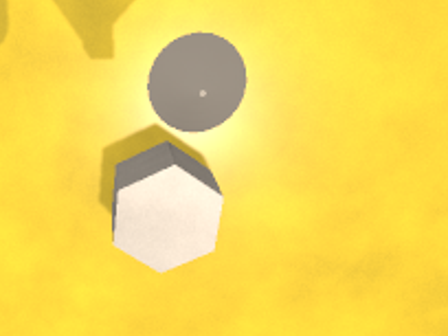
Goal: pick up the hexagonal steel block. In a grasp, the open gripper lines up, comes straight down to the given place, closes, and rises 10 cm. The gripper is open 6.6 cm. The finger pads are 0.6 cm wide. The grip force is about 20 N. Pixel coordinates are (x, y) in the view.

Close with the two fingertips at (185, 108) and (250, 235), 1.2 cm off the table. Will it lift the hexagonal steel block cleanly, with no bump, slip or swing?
No
